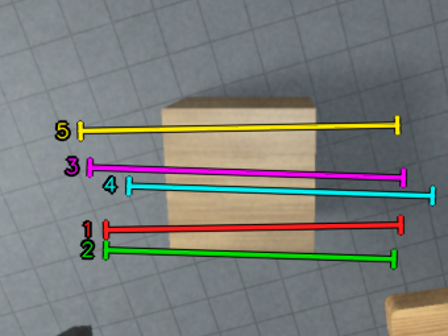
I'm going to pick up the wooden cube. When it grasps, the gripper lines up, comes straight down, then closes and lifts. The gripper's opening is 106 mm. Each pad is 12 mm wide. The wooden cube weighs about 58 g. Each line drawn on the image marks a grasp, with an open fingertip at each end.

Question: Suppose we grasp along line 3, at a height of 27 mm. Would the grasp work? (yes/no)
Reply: yes
